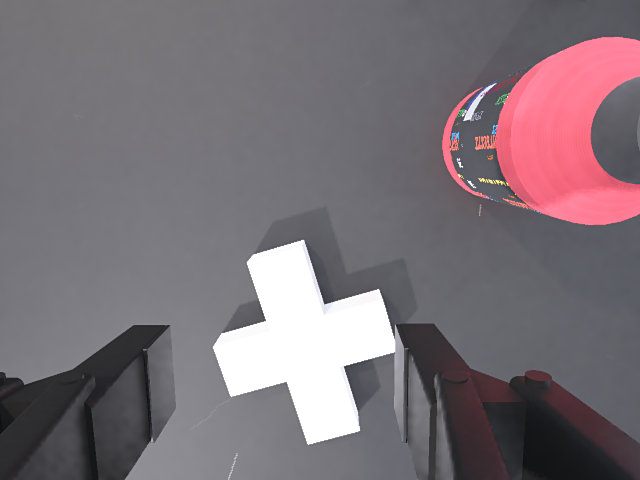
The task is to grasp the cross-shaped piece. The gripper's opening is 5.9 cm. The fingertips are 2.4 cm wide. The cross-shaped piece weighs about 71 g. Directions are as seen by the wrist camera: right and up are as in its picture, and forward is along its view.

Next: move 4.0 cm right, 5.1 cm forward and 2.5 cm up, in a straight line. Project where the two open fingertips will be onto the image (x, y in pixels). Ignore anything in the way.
(322, 263) and (481, 261)

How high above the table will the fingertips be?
6.7 cm

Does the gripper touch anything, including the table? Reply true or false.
false

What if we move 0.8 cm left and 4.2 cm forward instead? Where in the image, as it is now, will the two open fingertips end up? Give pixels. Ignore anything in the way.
(187, 336) and (354, 335)

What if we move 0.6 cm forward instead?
(180, 361) and (391, 360)
